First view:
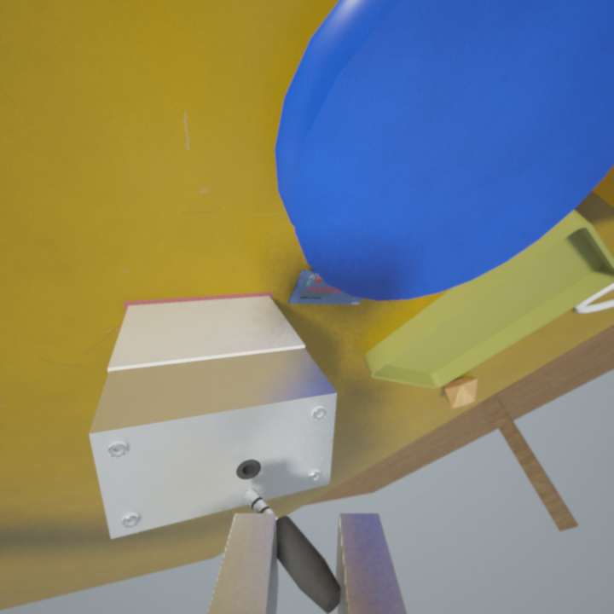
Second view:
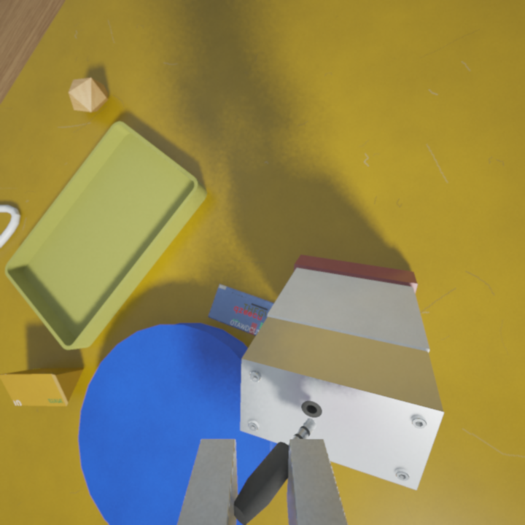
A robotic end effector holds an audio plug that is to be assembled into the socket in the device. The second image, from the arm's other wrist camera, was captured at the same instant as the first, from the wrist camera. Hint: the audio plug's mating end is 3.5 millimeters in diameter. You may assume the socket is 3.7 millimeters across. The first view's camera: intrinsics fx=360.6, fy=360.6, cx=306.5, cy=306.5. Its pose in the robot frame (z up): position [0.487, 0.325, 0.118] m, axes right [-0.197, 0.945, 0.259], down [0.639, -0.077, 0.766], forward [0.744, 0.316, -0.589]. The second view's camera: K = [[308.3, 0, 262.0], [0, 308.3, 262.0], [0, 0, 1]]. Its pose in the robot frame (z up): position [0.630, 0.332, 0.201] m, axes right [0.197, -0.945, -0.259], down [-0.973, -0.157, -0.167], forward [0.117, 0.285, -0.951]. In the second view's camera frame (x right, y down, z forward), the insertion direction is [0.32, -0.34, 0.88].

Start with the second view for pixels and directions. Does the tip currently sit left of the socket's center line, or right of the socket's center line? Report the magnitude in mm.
right, 1.1 mm
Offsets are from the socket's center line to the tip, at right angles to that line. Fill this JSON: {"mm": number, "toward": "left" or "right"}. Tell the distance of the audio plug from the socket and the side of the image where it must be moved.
{"mm": 1.1, "toward": "left"}
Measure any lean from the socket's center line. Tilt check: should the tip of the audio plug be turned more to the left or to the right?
left
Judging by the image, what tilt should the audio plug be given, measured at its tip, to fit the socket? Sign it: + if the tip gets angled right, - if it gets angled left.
-20°
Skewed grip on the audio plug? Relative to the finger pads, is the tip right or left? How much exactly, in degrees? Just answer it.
right, 39 degrees
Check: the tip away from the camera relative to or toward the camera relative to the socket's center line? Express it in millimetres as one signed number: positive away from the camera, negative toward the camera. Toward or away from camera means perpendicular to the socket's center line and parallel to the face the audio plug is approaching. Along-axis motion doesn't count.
-1.7
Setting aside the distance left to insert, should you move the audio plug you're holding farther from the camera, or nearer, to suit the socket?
Farther
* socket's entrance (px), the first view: (248, 469)
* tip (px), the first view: (248, 492)
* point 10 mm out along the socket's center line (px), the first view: (255, 497)
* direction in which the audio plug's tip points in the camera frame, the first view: [-0.63, -0.28, 0.72]
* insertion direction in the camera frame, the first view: [-0.32, -0.34, 0.88]
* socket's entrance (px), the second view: (311, 409)
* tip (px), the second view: (312, 422)
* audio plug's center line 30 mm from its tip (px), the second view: (250, 500)
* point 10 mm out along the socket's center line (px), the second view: (305, 433)
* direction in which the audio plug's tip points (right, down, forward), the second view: [0.63, -0.28, 0.72]
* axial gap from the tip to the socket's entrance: 6.5 mm
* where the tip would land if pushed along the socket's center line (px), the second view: (315, 406)
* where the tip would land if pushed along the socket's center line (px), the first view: (244, 474)
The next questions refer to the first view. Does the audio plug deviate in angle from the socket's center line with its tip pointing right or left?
left
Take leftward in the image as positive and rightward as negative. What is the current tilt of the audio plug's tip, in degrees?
20°
